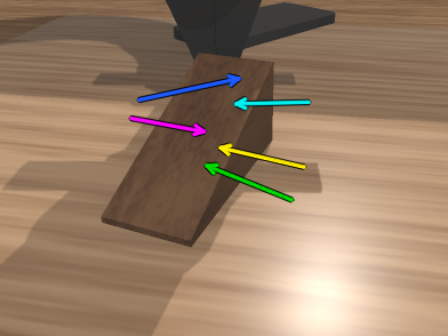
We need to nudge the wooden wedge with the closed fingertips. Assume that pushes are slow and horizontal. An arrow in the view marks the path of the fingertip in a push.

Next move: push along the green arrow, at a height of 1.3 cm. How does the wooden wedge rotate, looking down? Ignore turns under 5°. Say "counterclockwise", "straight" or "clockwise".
clockwise
